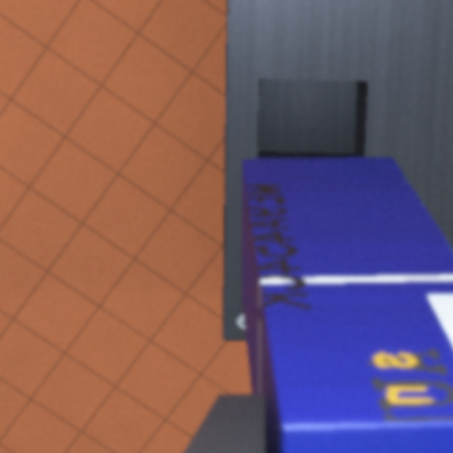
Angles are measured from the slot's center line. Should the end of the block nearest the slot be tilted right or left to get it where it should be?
right
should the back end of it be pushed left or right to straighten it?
left
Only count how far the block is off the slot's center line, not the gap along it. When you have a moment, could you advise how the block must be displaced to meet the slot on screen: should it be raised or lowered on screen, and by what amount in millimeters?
Lowered, 4.4 mm
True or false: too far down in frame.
False
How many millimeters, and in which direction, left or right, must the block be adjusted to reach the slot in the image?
2.2 mm, right
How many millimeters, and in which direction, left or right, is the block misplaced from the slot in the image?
2.2 mm, left
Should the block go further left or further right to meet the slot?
right
